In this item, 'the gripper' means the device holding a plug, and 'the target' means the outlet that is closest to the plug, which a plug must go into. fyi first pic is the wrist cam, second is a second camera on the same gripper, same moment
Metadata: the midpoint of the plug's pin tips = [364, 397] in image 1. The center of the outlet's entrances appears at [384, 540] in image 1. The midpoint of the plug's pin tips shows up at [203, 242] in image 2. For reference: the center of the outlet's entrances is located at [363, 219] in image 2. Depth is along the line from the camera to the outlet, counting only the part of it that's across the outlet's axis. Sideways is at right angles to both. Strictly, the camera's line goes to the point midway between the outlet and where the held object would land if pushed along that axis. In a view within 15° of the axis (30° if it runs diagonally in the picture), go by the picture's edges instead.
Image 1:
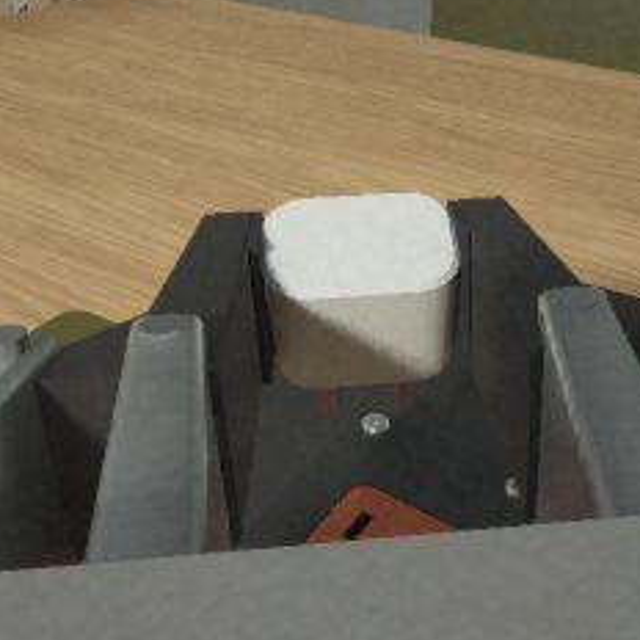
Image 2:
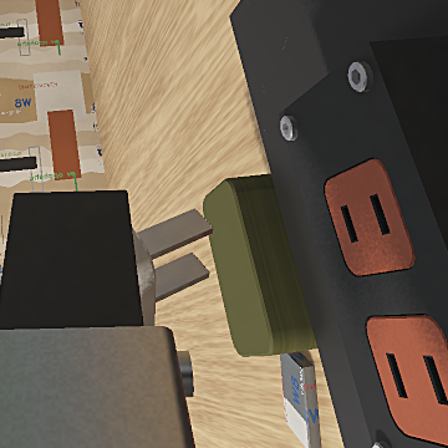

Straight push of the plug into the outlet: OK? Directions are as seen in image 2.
No. Tilt the plug's rear end 14° up in the image and 10° farther from the camera, pivoting on its tip. Turn it 38° clockwise, as seen from its rear end. Shift the plug 0.7 mm up in the image and 4.5 mm closer to the camera. Then slide it straight in.
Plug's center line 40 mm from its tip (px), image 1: [359, 242]
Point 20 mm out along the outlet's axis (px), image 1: [386, 467]
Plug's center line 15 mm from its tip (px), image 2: [143, 269]
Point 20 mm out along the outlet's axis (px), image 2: [276, 229]
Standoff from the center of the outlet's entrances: 34.9 mm
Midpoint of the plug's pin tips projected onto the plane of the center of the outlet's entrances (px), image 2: [353, 223]
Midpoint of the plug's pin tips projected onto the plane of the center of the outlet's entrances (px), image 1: [364, 530]
